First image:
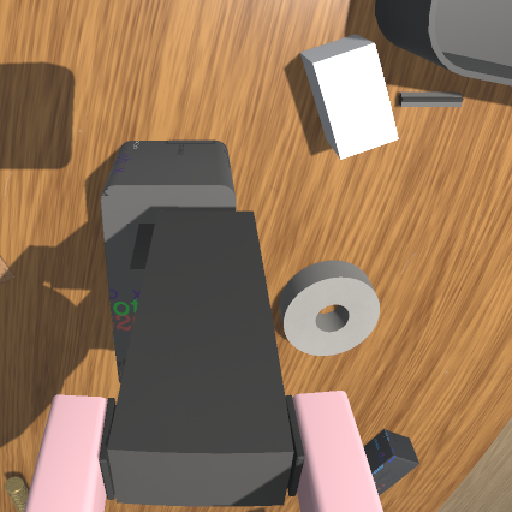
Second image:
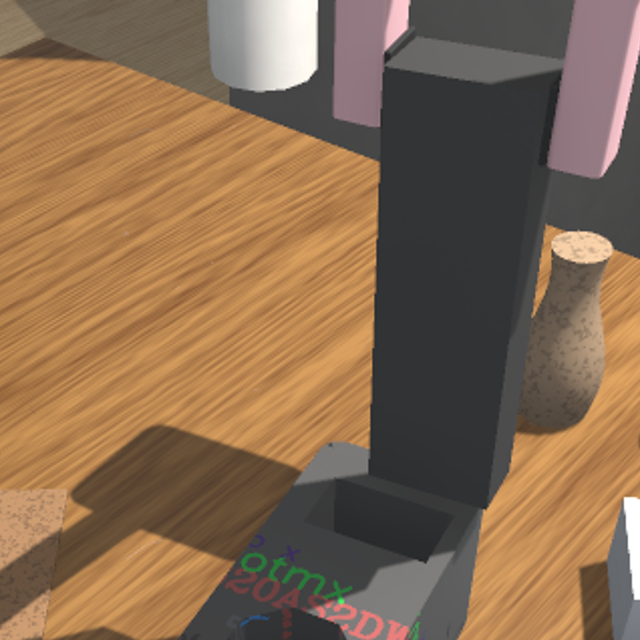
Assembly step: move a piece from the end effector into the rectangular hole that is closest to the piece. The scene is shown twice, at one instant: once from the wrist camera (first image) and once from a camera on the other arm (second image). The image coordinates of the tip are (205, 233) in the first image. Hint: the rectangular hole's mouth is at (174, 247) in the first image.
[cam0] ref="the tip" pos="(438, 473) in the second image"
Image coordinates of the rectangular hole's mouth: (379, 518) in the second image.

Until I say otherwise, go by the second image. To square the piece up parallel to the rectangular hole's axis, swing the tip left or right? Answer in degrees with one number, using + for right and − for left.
-1
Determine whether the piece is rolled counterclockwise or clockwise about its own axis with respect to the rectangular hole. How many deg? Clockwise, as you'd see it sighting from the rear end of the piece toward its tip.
0 deg
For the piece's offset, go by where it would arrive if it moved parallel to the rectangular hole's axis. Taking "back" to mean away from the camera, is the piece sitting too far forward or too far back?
too far back
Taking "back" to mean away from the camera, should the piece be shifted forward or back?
forward
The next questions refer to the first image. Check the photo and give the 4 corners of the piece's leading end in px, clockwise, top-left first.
(157, 210), (253, 211), (251, 255), (159, 254)
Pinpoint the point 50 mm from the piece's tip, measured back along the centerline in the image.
(204, 311)
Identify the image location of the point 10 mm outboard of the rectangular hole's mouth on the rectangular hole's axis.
(173, 259)
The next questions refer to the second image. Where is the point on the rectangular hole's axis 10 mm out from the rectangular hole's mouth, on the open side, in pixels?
(380, 492)
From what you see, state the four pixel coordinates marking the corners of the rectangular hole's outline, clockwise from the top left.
(335, 477), (454, 515), (426, 563), (303, 521)
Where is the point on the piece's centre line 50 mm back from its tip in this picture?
(453, 316)
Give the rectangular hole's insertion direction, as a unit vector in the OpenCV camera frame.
[0.01, 0.68, 0.74]
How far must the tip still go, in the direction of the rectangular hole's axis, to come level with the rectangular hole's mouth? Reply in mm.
12 mm
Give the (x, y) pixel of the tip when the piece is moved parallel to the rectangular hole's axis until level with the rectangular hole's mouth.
(435, 504)
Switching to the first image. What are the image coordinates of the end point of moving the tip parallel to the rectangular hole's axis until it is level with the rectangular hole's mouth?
(205, 219)
